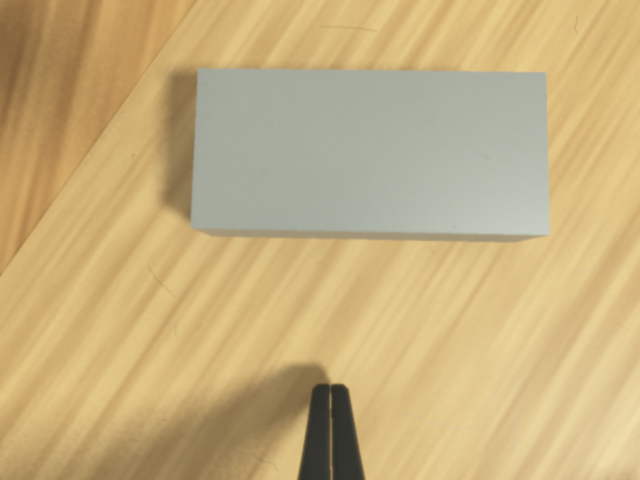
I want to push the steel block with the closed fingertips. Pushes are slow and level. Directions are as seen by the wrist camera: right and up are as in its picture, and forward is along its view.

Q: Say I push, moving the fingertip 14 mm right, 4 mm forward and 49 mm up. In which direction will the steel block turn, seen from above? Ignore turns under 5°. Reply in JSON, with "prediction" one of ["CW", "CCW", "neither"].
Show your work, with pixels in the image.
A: The push goes from (330, 391) to (392, 172).
In the image, it goes mostly up.
The center of mass is at (366, 161). Projected to the push's height, it's at (364, 165).
The push's line passes right of the center of mass.
Pushing up, right of the center of mass, turns it counterclockwise.
Answer: {"prediction": "CCW"}

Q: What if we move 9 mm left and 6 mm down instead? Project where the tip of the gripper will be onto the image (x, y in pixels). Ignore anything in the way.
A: (288, 417)
